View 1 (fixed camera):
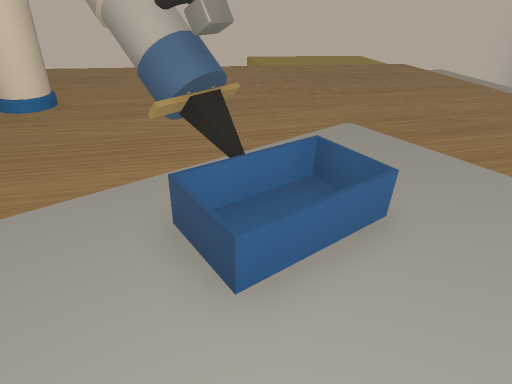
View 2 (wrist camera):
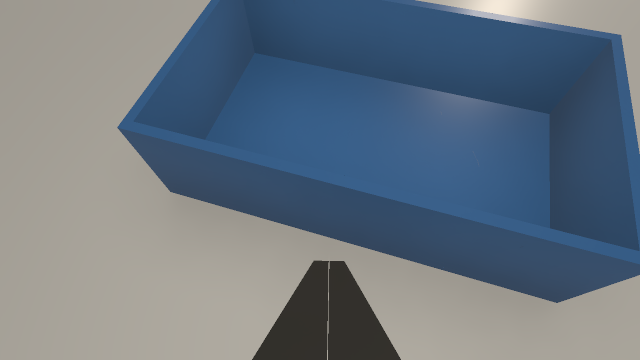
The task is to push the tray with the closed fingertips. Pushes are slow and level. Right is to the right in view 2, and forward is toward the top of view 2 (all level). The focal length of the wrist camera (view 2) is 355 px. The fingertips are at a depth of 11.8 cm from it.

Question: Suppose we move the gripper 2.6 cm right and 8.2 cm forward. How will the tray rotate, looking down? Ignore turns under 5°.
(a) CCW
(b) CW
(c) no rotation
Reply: c

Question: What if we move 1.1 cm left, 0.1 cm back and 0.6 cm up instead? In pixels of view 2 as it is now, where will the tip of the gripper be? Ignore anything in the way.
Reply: [295, 266]

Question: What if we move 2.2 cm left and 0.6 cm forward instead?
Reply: [264, 251]

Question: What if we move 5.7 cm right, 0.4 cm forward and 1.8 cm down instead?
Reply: [477, 270]

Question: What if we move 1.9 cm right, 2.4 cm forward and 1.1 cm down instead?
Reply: [376, 215]

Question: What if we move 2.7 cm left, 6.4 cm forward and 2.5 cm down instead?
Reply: [270, 151]

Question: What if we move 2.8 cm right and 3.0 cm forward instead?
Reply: [403, 187]

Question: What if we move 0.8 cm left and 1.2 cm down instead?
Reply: [305, 277]
